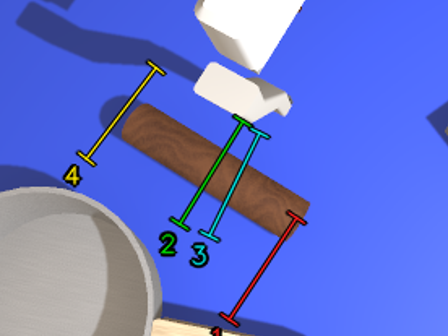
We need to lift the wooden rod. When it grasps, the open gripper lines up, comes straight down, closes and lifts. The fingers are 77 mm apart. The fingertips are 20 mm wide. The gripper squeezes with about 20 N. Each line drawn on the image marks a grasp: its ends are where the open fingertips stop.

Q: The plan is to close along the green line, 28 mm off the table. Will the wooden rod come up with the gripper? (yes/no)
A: no
